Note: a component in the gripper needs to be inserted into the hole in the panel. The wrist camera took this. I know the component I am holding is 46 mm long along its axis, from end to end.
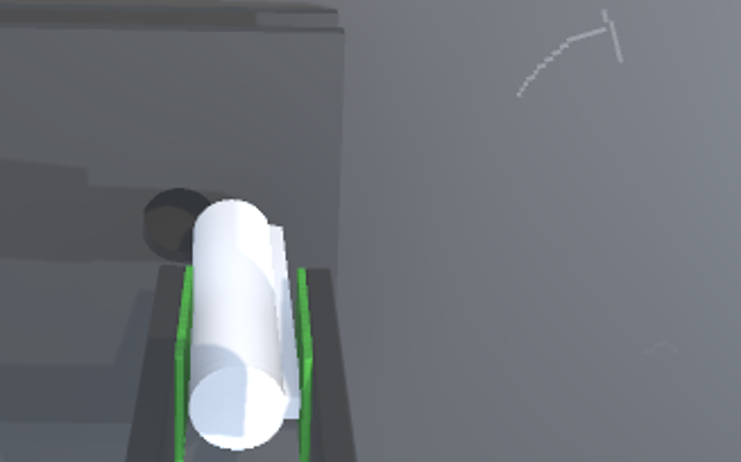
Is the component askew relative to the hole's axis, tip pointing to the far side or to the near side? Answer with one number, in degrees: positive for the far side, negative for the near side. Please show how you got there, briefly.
If it were straight, the component would be seen about 19° from end-on
It's seen about 25° from end-on
Its rear end leans 25 - 19 = 6° to the far side, so its tip points to the near side
Final answer: -6
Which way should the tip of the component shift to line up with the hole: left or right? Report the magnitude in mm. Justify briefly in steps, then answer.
Tip at x=231, y=234, hole at x=180, y=225
Gap along the axis ≈ 2.2 mm
Pushed straight in, it lands at x=231, y=229
Its miss has a component of 51.8 px right
Scale that way ≈ 6.8 px/mm
Offset = 51.8 / 6.8 = 7.6 mm
Final answer: Left, 7.6 mm
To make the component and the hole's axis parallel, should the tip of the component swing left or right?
Right
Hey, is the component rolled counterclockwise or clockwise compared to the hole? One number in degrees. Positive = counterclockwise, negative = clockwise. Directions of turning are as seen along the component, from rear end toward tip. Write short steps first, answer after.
Across its tip, its midline runs from x=187, y=234 to x=275, y=234
Matched to the hole, that would run from x=187, y=234 to x=275, y=234
So it's rolled about 0°
Final answer: 0
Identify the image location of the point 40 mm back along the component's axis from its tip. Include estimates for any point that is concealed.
x=236, y=379
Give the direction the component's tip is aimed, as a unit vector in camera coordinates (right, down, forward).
[-0.02, -0.37, 0.93]
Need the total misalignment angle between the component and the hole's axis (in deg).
7 deg
